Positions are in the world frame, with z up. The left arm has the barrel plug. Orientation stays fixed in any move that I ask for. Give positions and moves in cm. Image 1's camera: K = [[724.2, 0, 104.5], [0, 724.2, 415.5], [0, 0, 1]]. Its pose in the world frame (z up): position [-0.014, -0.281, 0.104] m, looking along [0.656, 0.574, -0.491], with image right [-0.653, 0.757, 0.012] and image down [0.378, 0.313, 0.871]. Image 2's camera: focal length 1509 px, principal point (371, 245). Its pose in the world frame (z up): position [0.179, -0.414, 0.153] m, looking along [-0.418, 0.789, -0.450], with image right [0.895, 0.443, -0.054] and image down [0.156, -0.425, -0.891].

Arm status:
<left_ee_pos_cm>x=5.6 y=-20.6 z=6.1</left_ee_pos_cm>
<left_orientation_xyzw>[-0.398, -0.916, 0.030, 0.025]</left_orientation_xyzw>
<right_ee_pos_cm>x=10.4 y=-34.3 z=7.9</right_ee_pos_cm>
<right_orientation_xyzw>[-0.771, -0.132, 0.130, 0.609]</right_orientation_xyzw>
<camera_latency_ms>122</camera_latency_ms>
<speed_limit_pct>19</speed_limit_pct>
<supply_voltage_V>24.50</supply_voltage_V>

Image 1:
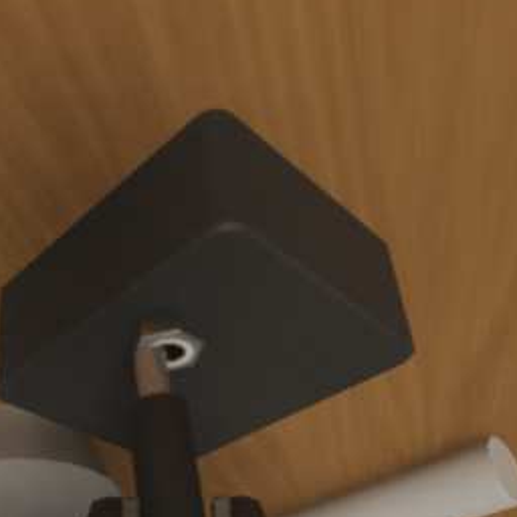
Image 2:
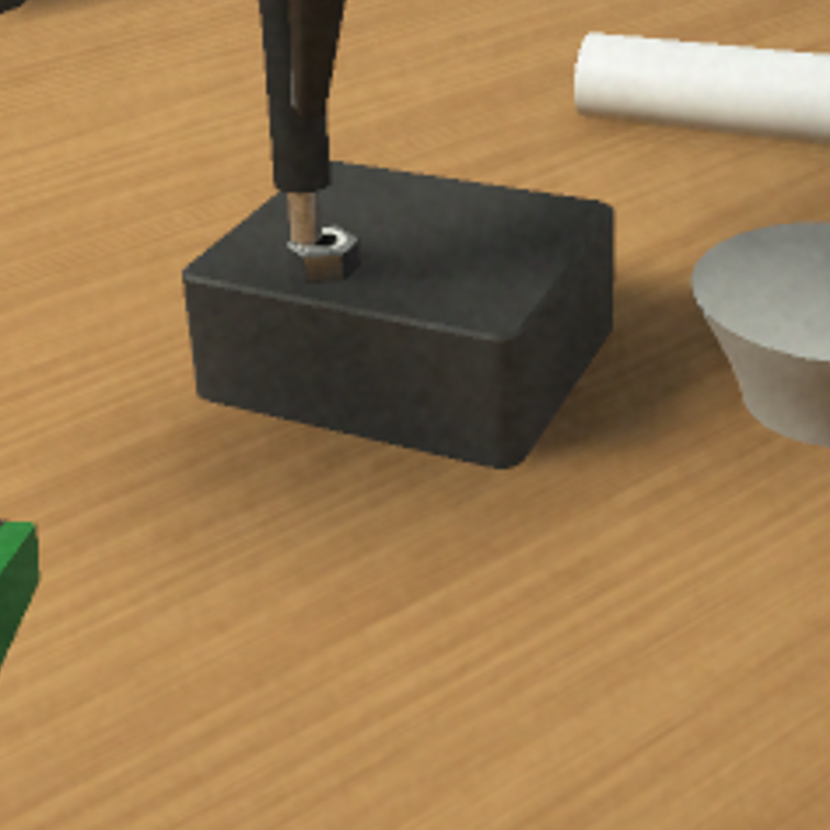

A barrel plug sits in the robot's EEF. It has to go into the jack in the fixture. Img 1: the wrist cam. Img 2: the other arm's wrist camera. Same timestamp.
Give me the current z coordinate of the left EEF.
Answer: 6.1
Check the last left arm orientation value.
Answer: [-0.398, -0.916, 0.030, 0.025]
